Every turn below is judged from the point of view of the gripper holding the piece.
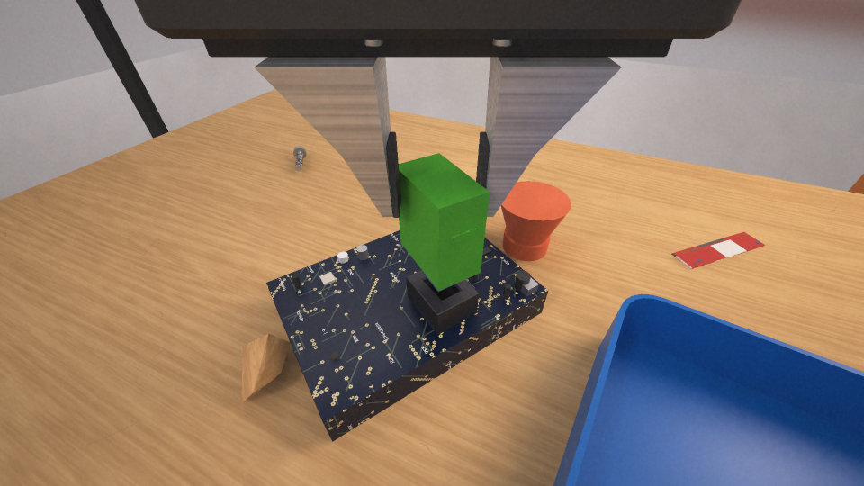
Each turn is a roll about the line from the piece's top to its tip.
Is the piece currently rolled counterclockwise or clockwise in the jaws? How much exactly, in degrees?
counterclockwise, 31°
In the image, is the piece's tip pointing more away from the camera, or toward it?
away
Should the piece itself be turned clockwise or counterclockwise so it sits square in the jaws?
clockwise
